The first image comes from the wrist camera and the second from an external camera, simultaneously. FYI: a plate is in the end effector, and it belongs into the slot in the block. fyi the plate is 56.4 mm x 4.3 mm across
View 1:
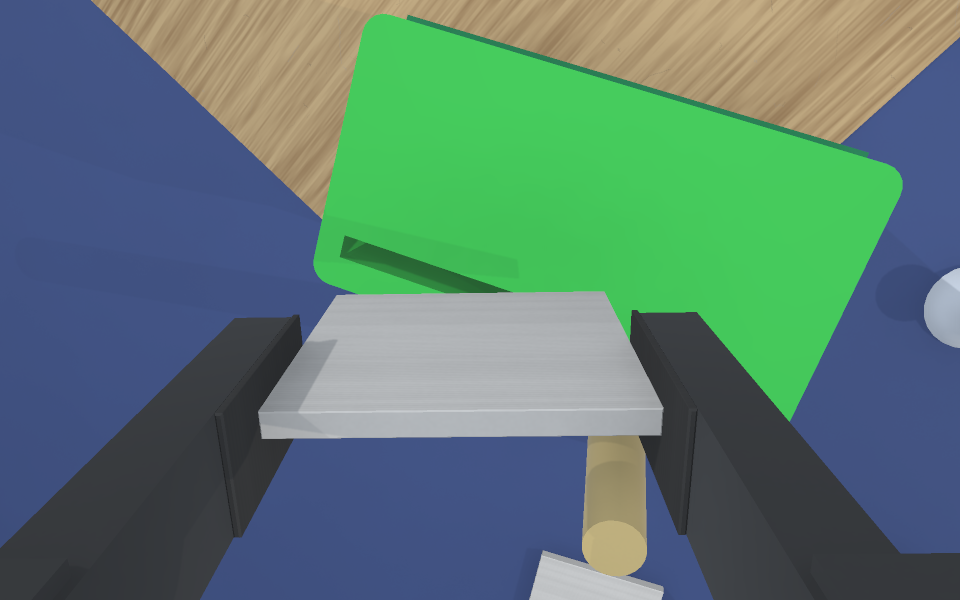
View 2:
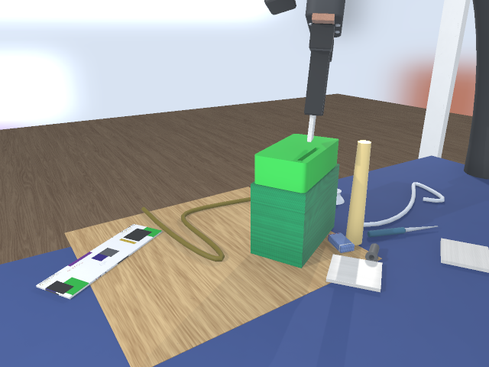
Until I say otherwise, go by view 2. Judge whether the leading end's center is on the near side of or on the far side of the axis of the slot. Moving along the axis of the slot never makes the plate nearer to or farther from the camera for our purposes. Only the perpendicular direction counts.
far side
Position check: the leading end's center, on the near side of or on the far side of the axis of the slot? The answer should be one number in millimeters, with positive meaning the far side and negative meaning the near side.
6.5
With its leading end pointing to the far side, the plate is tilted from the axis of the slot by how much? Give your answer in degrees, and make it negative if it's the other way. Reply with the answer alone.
-10
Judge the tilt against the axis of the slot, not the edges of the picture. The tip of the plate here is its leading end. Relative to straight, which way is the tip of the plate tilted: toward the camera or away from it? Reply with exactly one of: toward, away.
toward
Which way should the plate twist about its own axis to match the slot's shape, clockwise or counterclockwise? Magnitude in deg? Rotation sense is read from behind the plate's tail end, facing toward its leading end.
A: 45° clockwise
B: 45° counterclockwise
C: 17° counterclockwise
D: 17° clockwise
D
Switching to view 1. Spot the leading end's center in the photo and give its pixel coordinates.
[470, 302]
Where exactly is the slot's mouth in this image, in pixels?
[455, 284]
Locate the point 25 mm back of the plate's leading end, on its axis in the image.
[466, 347]
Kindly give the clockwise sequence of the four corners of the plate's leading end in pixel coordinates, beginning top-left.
[337, 294], [604, 291], [603, 310], [338, 313]
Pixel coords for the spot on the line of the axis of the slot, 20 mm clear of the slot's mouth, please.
[433, 309]
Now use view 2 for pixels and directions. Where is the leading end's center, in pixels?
[310, 140]
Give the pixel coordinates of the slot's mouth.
[309, 153]
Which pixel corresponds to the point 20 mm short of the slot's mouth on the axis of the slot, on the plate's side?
[310, 136]
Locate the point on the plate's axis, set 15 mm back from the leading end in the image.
[311, 126]
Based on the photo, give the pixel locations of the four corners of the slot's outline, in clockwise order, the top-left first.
[297, 160], [315, 147], [320, 147], [301, 160]
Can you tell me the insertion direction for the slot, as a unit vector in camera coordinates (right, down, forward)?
[0.00, 0.93, 0.36]
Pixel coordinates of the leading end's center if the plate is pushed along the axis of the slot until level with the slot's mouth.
[309, 152]
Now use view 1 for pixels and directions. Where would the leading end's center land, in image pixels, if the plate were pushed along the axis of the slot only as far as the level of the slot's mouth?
[483, 285]
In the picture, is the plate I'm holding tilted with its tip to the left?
Yes
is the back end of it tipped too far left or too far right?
right
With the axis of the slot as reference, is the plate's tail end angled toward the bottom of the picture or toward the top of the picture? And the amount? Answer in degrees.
3° down
